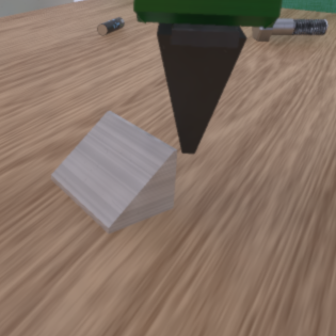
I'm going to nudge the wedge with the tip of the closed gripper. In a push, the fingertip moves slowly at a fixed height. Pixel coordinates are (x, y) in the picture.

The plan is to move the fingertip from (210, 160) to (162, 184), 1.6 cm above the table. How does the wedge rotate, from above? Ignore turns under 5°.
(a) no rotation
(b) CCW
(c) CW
c
